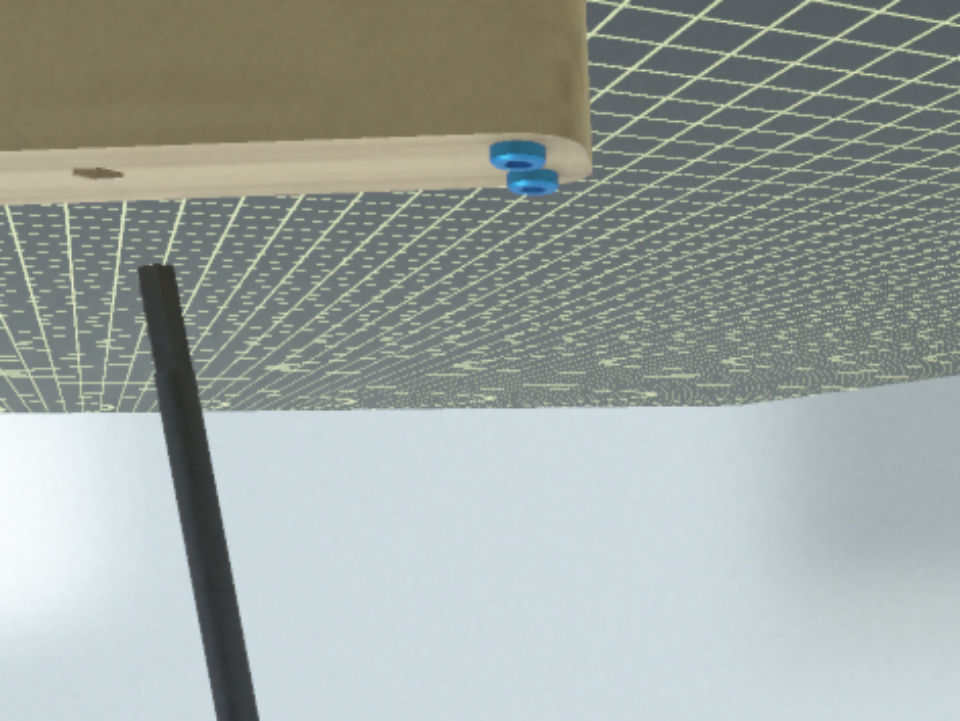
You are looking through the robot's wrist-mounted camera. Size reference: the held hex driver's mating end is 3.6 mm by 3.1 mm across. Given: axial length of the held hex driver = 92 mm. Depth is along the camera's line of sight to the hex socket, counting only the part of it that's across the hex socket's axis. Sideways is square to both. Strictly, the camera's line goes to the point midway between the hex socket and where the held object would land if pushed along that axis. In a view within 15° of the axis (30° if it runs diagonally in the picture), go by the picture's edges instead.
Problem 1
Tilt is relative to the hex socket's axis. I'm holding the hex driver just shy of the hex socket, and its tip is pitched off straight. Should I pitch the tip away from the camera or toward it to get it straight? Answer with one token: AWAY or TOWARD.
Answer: TOWARD

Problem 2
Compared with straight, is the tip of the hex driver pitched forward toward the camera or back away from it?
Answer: The tip is pitched back away from the camera.

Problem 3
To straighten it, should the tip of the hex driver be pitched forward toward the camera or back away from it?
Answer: The tip should be pitched forward toward the camera.

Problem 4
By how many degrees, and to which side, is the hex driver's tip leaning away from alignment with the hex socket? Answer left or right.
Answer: 7 degrees, left

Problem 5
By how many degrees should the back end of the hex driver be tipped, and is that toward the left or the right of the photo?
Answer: 7°, toward the left.

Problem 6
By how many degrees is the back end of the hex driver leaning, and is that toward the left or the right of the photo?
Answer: 7°, toward the right.

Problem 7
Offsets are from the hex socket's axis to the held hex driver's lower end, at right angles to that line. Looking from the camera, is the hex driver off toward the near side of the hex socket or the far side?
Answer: Far side

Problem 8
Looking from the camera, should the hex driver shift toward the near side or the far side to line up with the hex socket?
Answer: Near side

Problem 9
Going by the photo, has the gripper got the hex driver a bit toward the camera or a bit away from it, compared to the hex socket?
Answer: A bit away from the camera, 9 mm.

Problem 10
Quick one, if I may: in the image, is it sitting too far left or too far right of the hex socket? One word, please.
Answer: right
